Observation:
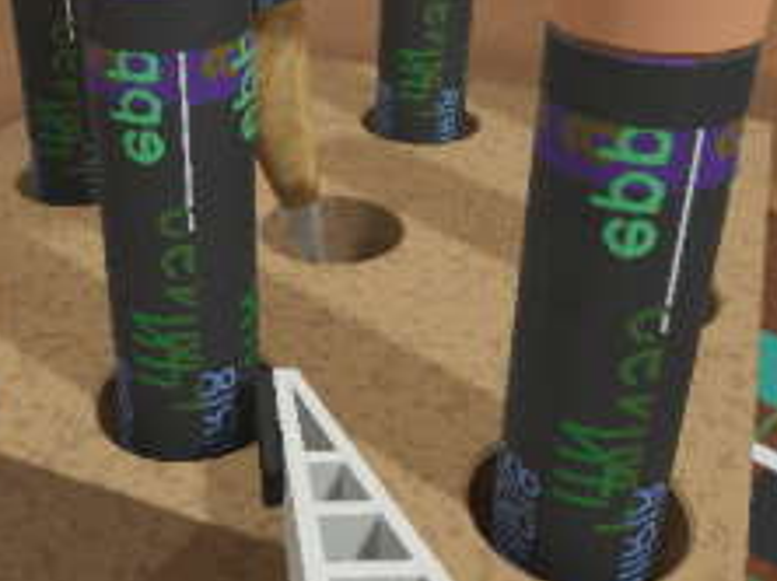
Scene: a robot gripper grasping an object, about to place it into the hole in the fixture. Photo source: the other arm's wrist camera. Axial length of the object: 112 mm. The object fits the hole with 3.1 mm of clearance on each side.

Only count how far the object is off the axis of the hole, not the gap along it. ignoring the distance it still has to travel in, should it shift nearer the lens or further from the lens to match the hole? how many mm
further from the lens, 28.9 mm
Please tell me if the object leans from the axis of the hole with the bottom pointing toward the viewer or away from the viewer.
Toward
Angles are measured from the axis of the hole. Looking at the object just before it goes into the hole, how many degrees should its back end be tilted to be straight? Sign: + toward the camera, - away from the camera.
+13°
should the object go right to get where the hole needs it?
yes
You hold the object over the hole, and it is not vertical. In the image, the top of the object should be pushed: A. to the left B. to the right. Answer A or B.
B
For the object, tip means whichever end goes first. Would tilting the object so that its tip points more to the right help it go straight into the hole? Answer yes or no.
no
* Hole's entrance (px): (331, 225)
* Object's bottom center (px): (317, 263)
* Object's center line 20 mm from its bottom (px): (280, 132)
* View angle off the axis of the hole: 61 degrees
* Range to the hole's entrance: 18.0 cm
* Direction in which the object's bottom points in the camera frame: [0.27, 0.94, 0.23]
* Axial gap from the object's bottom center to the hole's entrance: 9.5 mm
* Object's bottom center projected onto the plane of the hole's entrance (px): (317, 318)
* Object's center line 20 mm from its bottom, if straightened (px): (318, 137)
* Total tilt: 20 degrees
